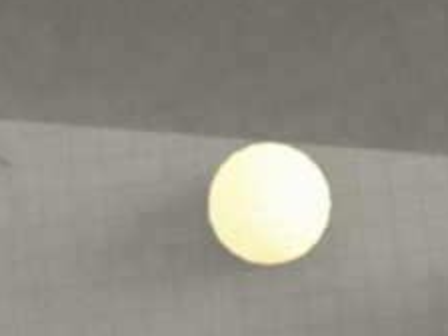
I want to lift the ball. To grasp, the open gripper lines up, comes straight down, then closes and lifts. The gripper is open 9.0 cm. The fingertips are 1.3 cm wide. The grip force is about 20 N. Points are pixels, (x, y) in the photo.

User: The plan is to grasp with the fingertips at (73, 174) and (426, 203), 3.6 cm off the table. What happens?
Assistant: The fingers miss it, and close on air.
